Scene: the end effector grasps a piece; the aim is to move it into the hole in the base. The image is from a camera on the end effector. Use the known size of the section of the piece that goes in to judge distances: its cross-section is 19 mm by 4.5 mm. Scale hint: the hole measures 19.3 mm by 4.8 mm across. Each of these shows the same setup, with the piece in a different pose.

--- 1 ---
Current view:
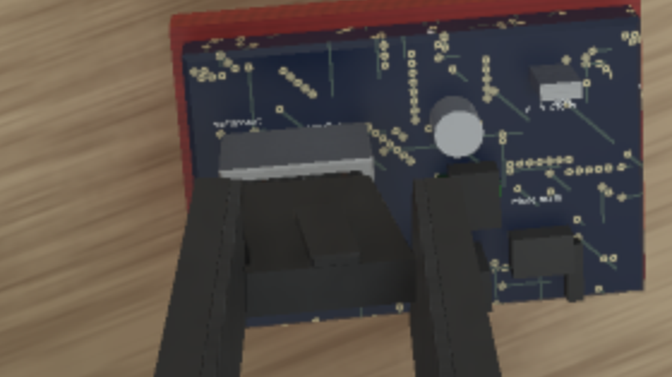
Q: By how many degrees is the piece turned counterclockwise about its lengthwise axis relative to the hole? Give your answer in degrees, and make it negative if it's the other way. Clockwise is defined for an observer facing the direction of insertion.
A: -4
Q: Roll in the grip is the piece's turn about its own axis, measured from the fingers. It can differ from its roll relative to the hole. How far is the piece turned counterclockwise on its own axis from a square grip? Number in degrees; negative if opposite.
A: 1
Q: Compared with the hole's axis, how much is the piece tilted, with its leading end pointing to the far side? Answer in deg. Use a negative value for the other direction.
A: 7
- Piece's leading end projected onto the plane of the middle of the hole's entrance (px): (301, 164)

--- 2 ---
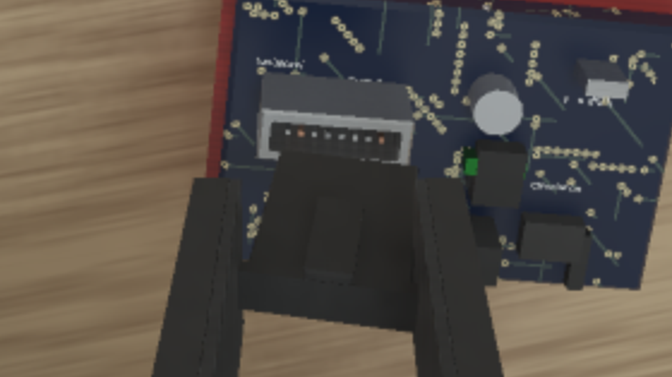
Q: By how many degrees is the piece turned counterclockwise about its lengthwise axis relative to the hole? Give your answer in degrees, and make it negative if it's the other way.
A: 2
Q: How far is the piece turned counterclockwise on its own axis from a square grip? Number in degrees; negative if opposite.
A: -4
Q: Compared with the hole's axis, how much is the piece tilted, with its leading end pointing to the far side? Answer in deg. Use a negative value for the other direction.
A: 2
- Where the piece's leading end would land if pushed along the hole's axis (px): (344, 134)

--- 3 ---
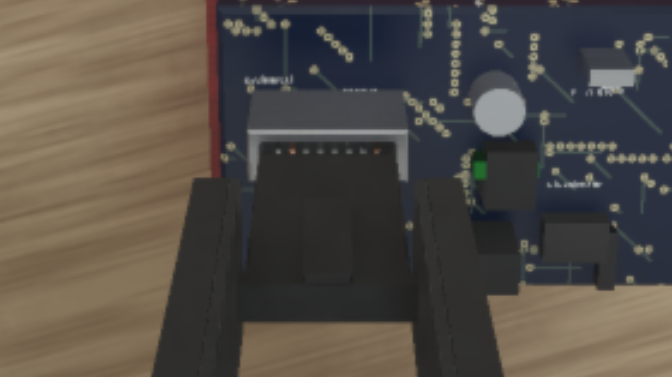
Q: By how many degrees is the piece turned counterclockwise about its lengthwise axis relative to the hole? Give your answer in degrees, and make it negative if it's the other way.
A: 0
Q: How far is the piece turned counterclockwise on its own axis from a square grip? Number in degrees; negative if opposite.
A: 0
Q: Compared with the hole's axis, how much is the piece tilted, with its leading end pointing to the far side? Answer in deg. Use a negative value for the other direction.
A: 0
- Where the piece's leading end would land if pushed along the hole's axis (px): (327, 157)

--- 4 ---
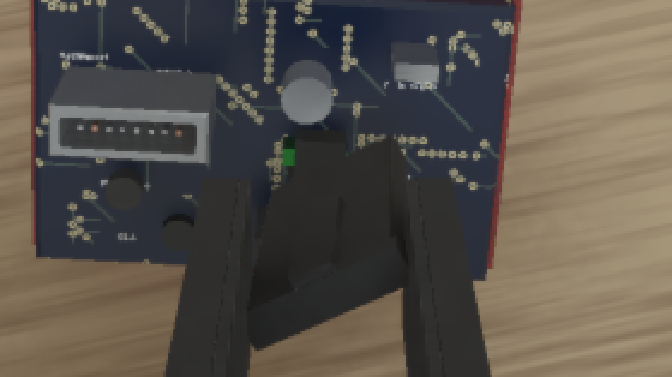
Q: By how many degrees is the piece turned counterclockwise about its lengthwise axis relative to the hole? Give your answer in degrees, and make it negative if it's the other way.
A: 32
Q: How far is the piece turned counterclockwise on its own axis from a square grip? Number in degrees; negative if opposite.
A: 28
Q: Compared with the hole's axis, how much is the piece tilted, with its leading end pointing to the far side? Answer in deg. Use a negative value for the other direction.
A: 3
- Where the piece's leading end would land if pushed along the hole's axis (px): (338, 155)

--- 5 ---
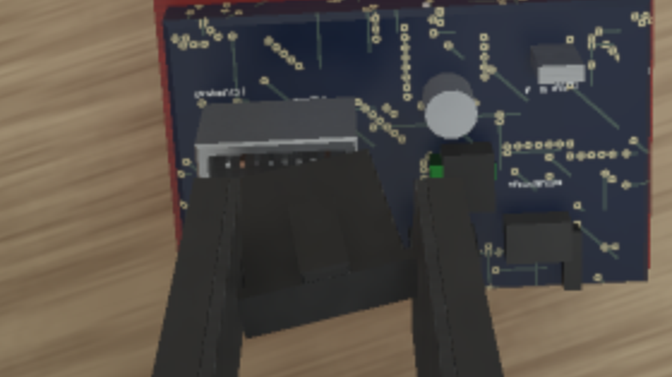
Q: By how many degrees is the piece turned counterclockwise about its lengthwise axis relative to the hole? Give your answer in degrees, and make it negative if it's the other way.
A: 7
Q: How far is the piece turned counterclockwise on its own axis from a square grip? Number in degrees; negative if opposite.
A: 10
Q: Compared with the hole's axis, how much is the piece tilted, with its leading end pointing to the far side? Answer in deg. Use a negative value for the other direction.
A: 4
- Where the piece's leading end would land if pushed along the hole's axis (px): (304, 170)

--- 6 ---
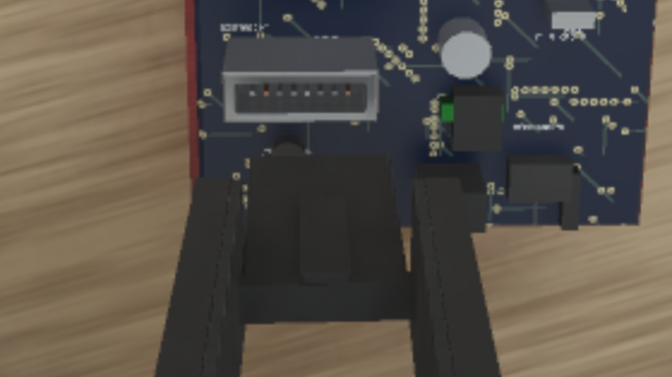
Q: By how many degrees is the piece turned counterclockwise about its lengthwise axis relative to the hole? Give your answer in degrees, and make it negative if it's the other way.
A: 0
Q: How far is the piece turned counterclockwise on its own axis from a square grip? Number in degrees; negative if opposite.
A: 0
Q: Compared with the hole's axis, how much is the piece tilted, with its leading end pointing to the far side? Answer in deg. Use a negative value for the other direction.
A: 0
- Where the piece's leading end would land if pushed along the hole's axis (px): (318, 130)

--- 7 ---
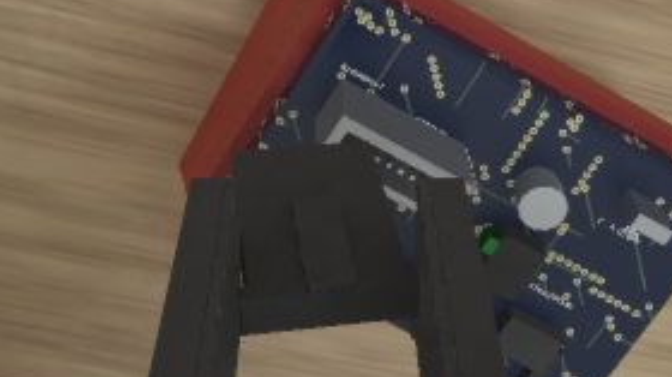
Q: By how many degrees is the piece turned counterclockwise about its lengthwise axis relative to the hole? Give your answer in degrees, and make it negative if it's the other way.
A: 31
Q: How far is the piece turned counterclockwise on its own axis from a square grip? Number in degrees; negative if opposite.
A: 0
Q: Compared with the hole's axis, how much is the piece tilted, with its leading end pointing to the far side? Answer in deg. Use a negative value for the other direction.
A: -6
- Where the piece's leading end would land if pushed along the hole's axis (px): (302, 128)

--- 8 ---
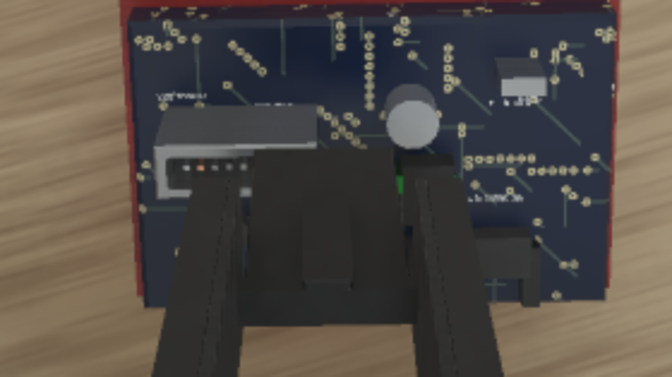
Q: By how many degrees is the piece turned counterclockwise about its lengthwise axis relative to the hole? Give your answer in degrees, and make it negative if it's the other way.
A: -1
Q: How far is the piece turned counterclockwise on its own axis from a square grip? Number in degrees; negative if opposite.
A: 0
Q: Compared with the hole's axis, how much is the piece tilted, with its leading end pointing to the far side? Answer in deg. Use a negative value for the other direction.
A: -6
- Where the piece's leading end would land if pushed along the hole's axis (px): (323, 157)
